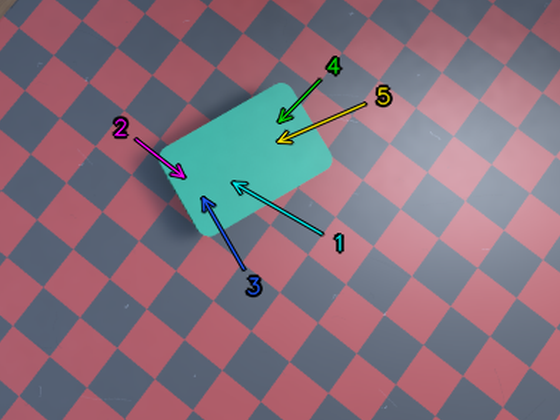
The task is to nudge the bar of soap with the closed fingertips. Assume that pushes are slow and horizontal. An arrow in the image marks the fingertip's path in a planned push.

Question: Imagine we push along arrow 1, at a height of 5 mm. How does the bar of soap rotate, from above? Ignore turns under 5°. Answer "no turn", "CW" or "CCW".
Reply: CW
